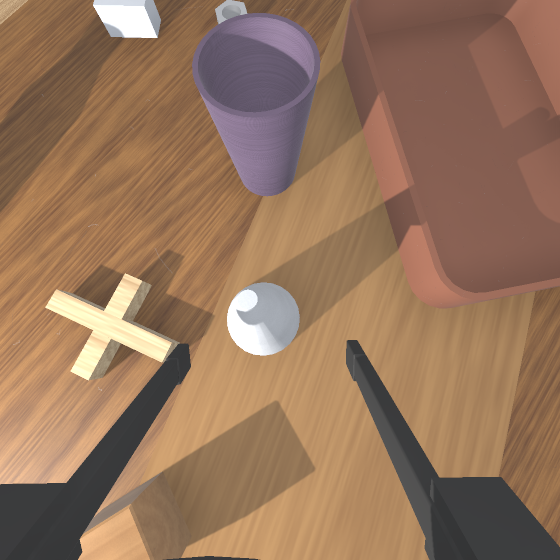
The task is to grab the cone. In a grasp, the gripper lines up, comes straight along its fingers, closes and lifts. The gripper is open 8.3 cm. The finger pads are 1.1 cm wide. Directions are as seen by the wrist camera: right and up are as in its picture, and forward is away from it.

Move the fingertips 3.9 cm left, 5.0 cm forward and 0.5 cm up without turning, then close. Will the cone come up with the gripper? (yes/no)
no
